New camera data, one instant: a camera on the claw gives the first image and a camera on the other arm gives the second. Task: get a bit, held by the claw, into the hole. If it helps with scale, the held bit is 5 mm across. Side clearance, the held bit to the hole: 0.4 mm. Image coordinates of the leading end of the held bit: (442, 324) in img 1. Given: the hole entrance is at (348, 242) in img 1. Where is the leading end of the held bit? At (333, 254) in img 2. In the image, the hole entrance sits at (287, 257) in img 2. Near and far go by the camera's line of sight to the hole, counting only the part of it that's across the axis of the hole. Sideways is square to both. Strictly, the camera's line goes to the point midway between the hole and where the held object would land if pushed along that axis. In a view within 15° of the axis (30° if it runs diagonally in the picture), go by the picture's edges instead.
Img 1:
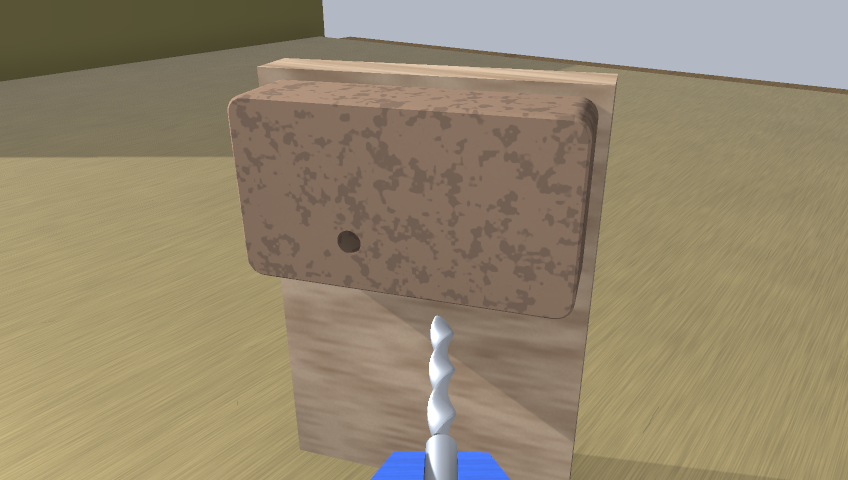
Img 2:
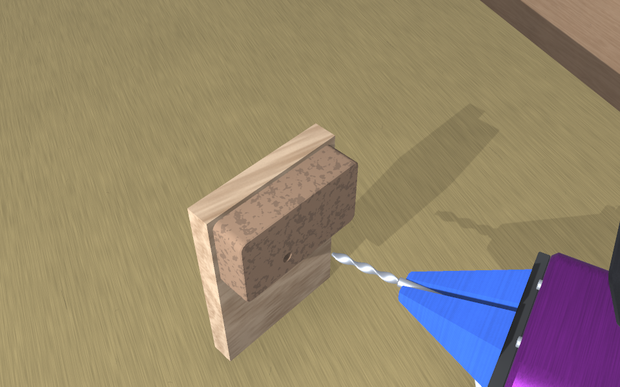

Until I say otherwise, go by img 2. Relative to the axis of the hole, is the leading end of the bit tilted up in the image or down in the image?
down
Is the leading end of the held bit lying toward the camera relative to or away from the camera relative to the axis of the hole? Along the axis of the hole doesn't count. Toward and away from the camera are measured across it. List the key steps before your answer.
Img 2: leading end at (333, 254), hole at (287, 257)
Img 1: leading end at (442, 324), hole at (348, 242)
Let g be the gap along the axis, d the offset away from img 2's camera, and s the offset downward in img 2
s ≈ -15.2 mm
In img 2 it looks 17.4 mm out along the axis: 0.89 g + 0.46 d + 0.01 s = 17.4
In img 1 it looks 26.1 mm across the axis (right is positive): 0.95 d - 0.31 s = 26.1
Solving: g = 8.1 mm, d = 22.5 mm
So: away
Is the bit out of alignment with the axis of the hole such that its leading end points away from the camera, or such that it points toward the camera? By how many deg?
8° toward
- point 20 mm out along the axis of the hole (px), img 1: (308, 283)
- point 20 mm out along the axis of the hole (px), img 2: (316, 280)
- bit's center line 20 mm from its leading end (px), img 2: (368, 269)
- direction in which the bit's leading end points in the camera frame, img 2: [-0.88, -0.34, 0.34]
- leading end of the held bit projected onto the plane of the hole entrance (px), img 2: (321, 245)
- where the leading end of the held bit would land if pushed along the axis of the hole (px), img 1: (452, 305)
